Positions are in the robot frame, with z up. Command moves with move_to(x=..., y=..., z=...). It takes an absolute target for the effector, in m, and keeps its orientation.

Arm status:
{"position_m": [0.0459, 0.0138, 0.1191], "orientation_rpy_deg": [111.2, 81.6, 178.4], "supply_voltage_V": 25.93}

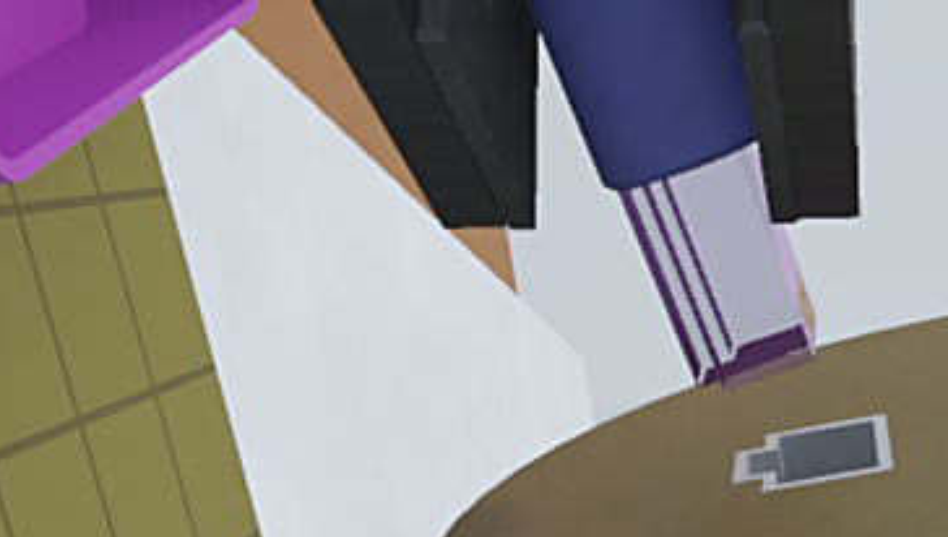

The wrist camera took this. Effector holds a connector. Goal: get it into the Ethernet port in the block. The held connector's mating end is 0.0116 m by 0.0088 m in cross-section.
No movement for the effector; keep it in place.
move_to(x=0.0459, y=0.0138, z=0.1191)
